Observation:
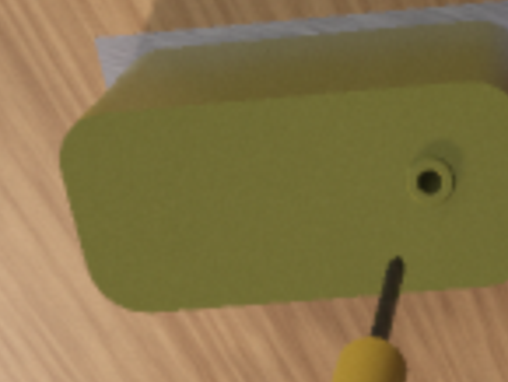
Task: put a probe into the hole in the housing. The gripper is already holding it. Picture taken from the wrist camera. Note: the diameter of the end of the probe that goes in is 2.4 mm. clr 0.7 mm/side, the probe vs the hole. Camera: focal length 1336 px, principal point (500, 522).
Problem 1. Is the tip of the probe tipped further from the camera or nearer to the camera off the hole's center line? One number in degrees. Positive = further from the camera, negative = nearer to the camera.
-2
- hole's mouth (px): (430, 182)
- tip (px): (398, 256)
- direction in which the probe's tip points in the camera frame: [0.04, -0.57, 0.82]
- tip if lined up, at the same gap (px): (415, 267)
